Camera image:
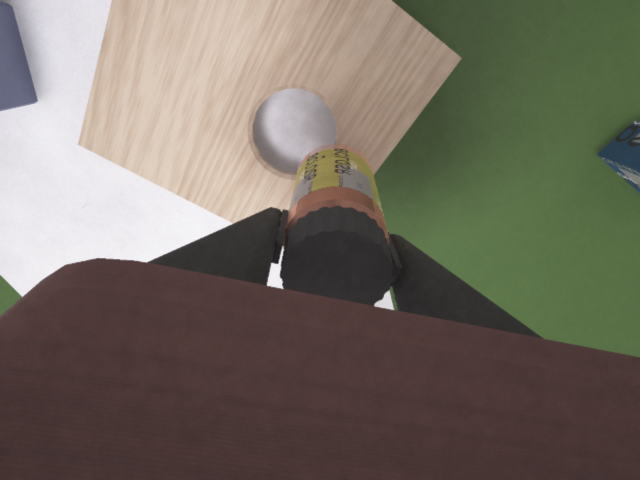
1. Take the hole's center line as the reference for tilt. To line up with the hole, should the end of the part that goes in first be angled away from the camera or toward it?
away

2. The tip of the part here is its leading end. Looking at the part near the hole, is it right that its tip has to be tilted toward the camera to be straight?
No

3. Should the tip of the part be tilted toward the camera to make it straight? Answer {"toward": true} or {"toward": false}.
{"toward": false}

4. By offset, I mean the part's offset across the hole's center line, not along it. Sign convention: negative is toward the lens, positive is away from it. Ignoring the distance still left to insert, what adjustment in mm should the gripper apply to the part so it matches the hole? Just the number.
-15.0

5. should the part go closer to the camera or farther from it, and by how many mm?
closer to the camera, 15.0 mm

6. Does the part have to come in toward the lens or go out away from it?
in

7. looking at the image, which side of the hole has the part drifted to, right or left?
right

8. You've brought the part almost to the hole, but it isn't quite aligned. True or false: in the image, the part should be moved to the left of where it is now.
True

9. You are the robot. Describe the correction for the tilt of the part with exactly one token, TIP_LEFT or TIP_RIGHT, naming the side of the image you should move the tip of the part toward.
TIP_LEFT

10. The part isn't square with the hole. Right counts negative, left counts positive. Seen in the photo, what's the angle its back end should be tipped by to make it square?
-2.0°
